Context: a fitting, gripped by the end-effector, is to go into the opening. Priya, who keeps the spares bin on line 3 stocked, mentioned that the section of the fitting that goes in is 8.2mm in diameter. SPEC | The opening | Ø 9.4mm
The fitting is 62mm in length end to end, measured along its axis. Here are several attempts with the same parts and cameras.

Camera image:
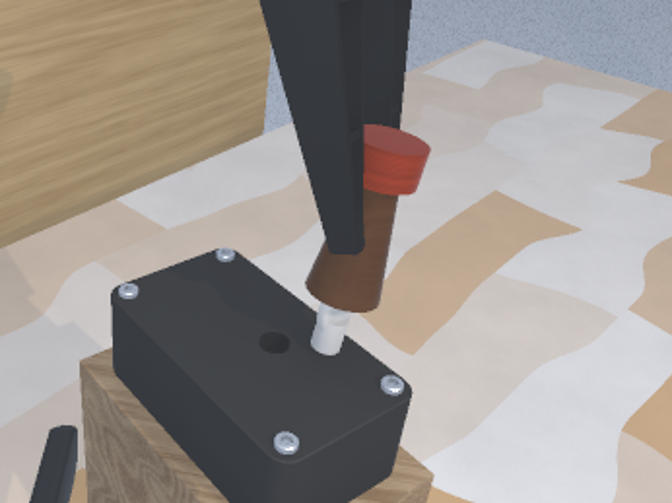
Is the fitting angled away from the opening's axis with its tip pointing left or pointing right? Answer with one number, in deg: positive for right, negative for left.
-7
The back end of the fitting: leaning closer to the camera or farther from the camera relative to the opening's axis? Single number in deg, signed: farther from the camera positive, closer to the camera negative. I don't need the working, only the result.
7
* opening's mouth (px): [274, 342]
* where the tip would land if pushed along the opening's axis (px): [324, 350]
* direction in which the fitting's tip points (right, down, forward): [-0.18, 0.86, 0.47]

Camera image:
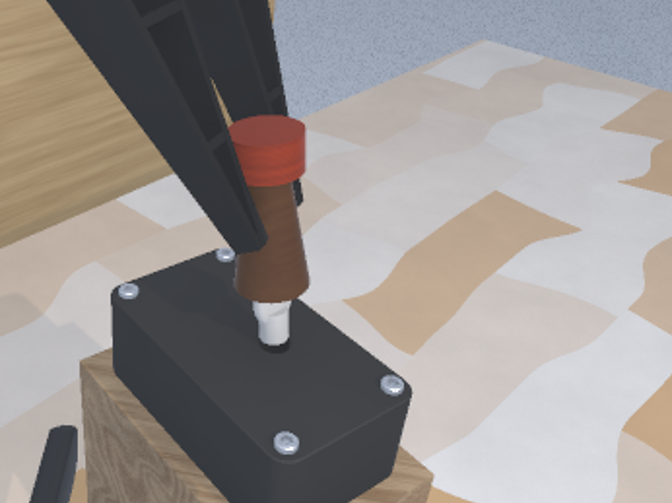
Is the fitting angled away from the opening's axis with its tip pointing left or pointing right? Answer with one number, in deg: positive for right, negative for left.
7
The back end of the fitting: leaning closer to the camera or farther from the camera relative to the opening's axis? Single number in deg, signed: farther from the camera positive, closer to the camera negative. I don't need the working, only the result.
2
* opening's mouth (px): [274, 342]
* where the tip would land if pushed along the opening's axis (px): [273, 342]
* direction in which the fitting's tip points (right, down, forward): [0.09, 0.86, 0.51]

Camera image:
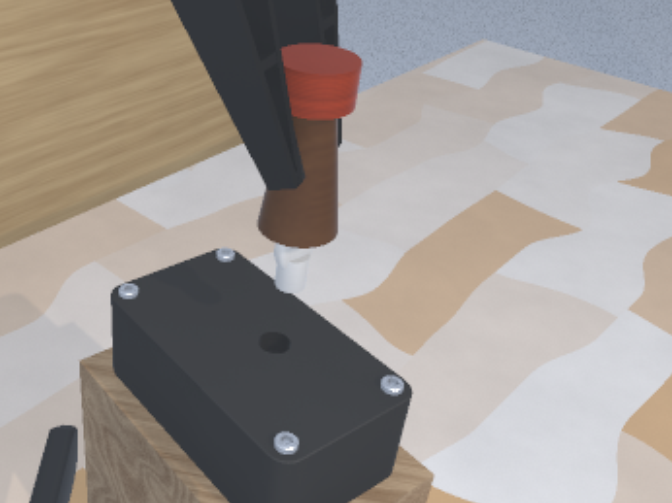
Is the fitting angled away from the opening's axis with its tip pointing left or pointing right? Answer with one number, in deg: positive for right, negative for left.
0
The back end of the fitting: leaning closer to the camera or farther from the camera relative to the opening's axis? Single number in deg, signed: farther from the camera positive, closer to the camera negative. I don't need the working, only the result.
0
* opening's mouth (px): [274, 342]
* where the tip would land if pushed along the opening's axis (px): [282, 347]
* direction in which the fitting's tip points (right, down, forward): [-0.03, 0.83, 0.56]

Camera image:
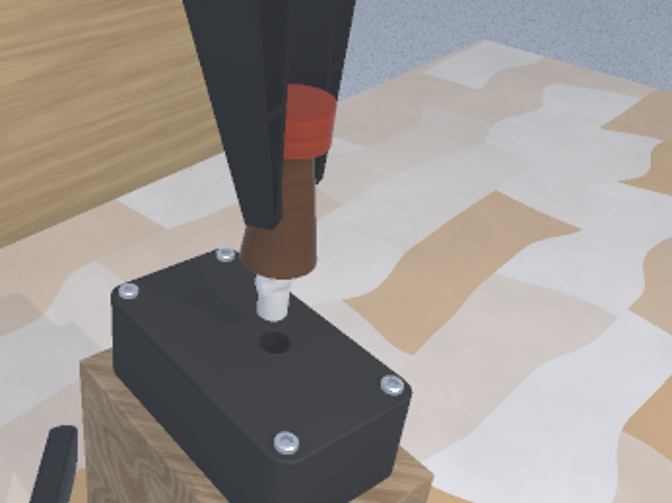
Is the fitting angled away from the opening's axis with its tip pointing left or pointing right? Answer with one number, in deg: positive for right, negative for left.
0
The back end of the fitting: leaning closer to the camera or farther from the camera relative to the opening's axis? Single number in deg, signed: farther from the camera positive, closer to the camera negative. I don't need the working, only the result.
0
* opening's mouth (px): [274, 342]
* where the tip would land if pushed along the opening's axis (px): [268, 343]
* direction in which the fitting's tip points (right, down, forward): [-0.03, 0.83, 0.56]

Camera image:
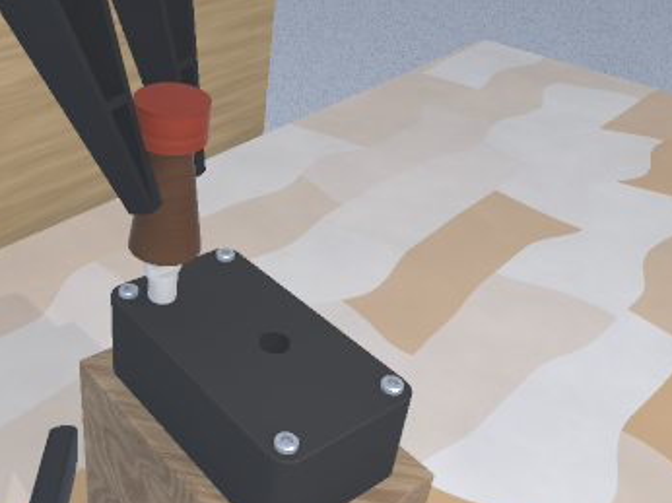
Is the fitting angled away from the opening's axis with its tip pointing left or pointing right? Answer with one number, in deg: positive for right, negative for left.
-2
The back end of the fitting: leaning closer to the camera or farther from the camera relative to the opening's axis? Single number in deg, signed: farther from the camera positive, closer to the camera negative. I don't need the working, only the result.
-2
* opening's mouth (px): [274, 342]
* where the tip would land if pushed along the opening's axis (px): [161, 312]
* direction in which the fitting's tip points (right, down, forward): [-0.06, 0.81, 0.59]

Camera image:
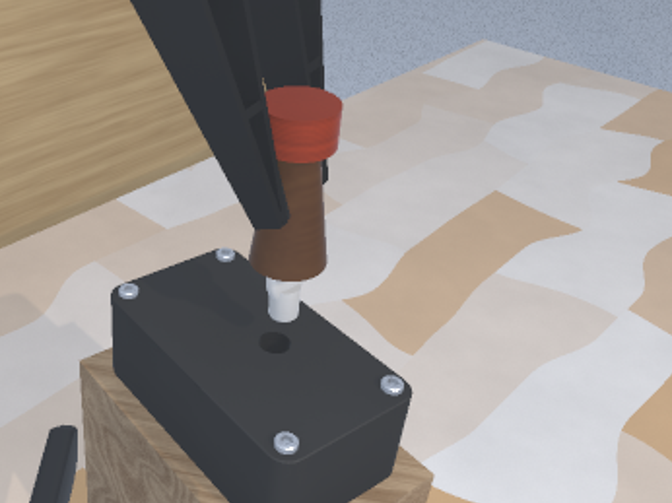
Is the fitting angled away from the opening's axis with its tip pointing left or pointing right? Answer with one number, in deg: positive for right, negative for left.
2
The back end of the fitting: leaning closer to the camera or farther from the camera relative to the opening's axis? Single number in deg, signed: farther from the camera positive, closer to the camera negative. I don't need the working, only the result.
-1
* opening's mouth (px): [274, 342]
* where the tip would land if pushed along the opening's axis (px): [279, 344]
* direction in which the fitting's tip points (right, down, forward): [0.01, 0.82, 0.57]

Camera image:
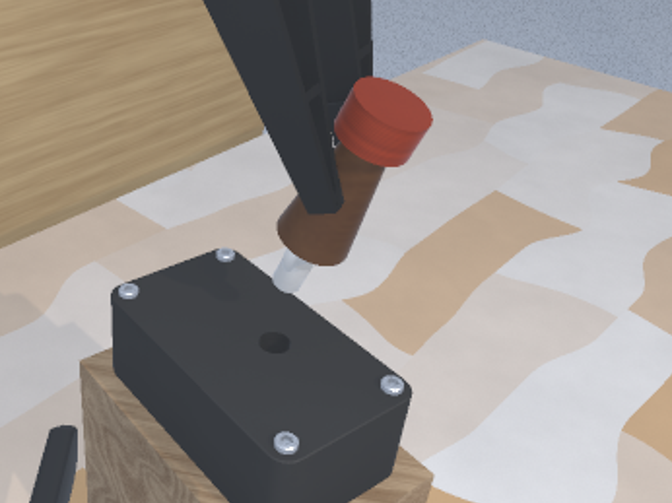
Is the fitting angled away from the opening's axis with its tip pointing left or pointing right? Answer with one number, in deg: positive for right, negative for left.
-18
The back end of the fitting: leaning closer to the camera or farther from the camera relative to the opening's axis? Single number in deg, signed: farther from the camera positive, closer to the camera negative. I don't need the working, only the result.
-9
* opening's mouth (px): [274, 342]
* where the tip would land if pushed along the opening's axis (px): [279, 330]
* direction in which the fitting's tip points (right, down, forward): [-0.30, 0.67, 0.68]

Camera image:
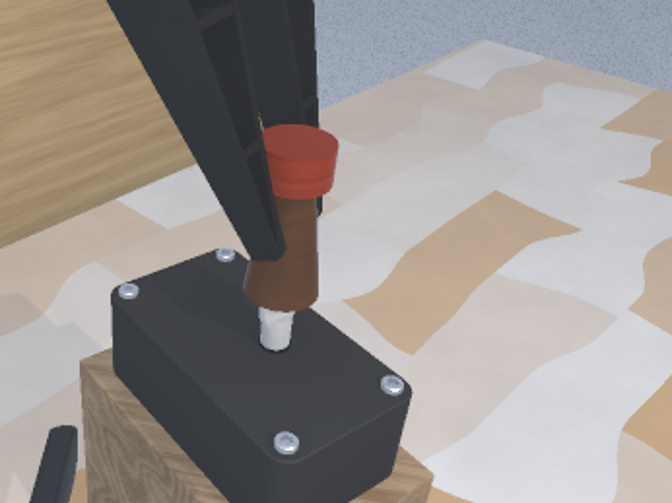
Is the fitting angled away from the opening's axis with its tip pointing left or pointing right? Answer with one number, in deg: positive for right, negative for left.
0
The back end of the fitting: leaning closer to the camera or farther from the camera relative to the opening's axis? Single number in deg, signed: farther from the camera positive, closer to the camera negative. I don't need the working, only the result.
0
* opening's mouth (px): [274, 342]
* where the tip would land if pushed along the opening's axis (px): [274, 342]
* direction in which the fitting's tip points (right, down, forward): [-0.03, 0.83, 0.56]
